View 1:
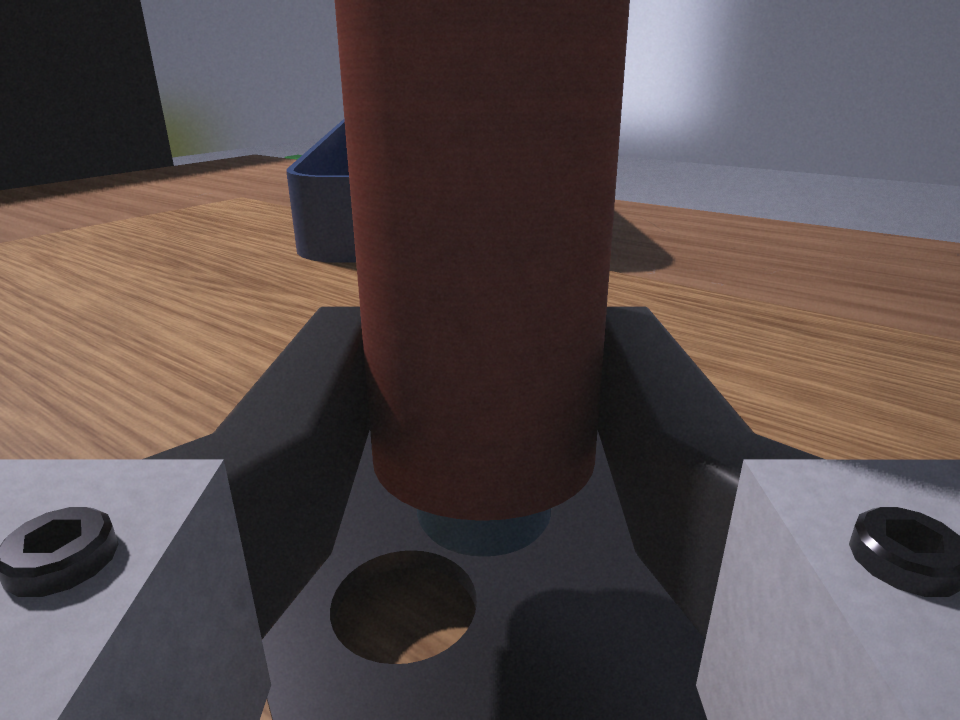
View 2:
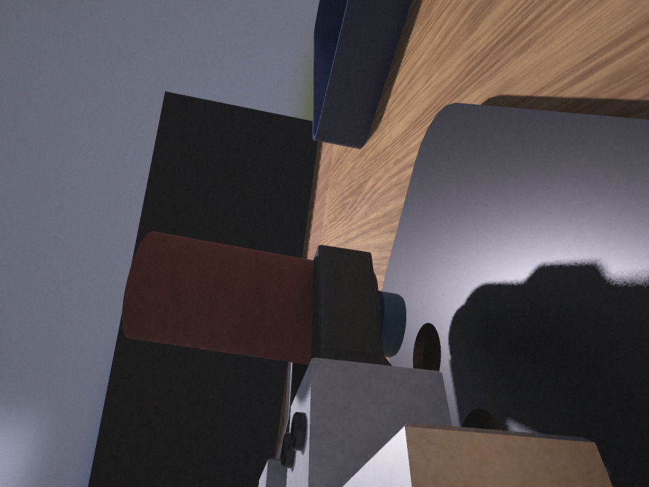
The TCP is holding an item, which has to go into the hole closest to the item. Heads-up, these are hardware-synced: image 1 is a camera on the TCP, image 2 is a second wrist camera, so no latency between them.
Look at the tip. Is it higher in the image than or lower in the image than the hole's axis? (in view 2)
Higher

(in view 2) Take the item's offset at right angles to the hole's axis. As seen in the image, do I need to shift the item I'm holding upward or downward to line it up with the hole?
downward

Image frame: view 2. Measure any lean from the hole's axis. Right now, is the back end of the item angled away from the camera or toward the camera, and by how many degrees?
Away from the camera, 2 degrees

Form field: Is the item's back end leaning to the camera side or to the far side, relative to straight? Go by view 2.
The back end leans 2° to the far side.

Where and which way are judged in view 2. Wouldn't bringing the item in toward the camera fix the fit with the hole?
No

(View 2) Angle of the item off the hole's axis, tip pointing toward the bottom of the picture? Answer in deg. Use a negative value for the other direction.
+2

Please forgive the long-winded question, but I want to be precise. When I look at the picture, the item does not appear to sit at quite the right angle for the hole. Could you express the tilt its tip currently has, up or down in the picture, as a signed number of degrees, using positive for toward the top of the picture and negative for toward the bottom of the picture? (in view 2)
-2°

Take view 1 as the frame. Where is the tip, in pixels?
[484, 513]

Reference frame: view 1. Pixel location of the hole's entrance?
[404, 601]

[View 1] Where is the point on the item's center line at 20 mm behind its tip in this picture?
[483, 351]

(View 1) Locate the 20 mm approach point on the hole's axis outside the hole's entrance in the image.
[393, 461]

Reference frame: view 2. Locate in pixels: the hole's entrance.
[425, 356]

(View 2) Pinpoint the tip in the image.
[395, 325]

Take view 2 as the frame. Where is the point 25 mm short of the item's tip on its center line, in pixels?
[293, 308]

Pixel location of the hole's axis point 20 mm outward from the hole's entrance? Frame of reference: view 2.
[351, 348]

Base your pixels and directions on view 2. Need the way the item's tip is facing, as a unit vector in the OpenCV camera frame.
[0.97, 0.18, 0.13]

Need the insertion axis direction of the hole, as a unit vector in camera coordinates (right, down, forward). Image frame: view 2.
[0.97, 0.15, 0.17]

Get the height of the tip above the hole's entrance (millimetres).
11.5

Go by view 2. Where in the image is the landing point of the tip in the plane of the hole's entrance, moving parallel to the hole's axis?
[439, 331]

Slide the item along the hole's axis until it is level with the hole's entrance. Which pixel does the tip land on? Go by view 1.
[484, 589]
